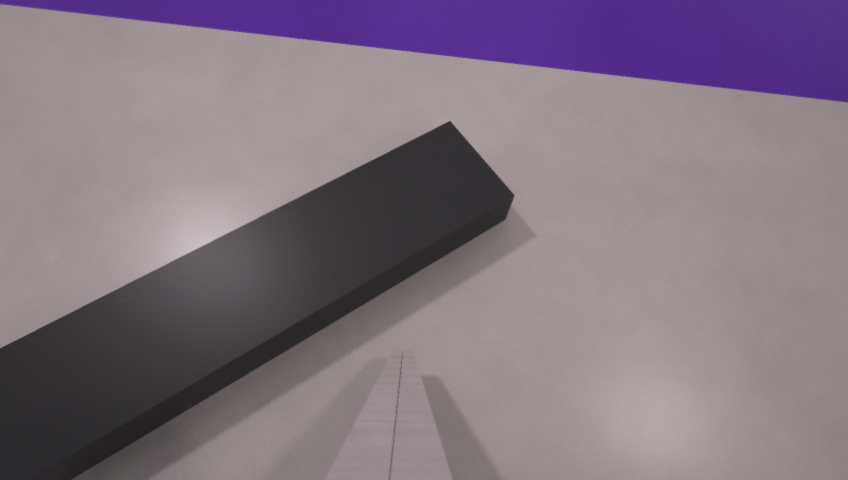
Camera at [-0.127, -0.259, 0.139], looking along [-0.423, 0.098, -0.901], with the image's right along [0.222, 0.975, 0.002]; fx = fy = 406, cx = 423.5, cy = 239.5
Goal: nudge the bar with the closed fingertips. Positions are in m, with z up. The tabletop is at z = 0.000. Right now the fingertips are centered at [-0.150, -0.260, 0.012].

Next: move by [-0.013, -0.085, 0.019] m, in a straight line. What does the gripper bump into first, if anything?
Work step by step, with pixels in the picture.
Path of the gripper's tip: [403, 354] to [62, 364]
Height above the table: 0.012 m to 0.031 m
Nothing is in the way.
Answer: Nothing
